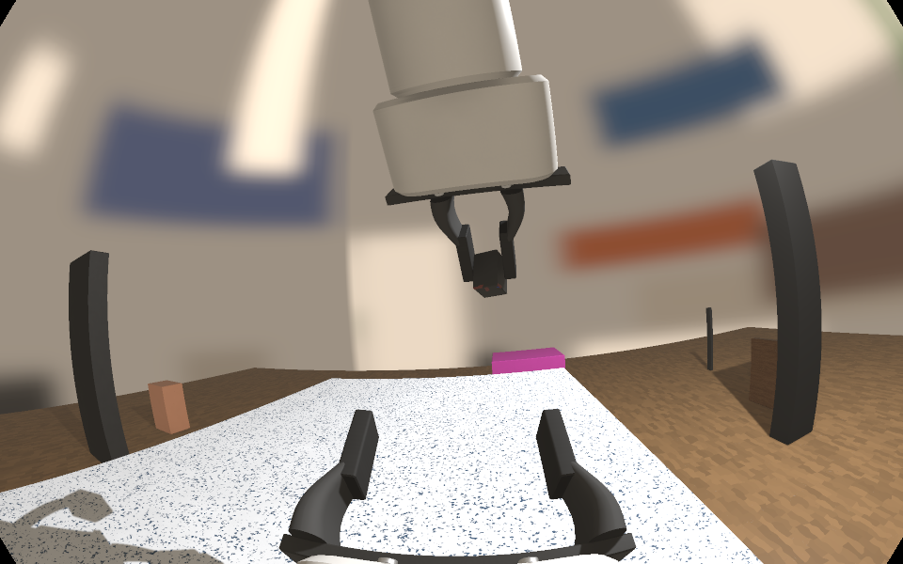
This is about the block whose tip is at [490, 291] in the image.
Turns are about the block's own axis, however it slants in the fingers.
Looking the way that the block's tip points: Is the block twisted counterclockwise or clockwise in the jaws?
Clockwise

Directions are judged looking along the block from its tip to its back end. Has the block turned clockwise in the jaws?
No

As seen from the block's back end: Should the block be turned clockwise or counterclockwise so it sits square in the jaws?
Counterclockwise
